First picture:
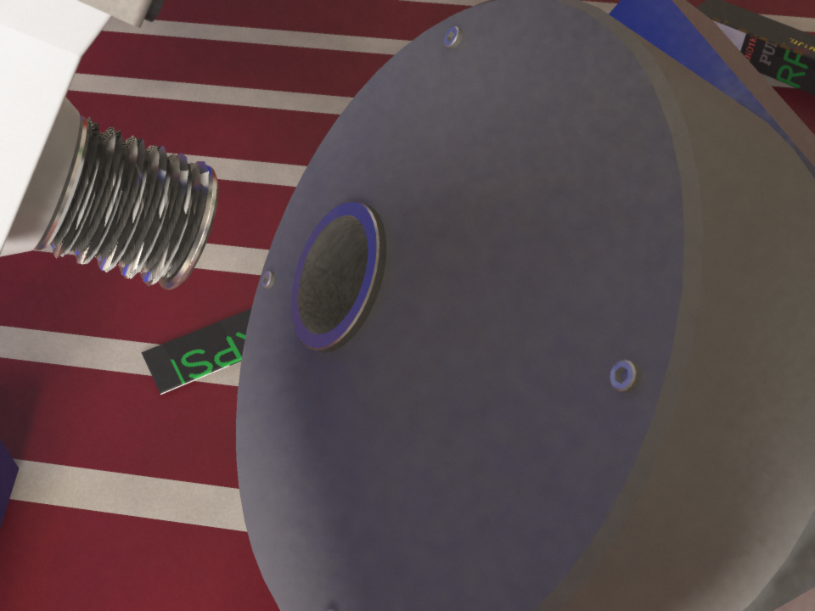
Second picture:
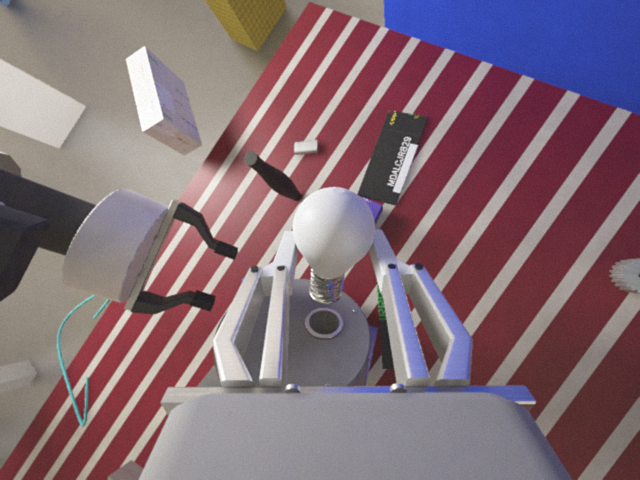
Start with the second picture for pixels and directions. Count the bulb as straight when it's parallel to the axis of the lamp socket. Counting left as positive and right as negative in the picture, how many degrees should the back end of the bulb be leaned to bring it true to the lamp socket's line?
4°
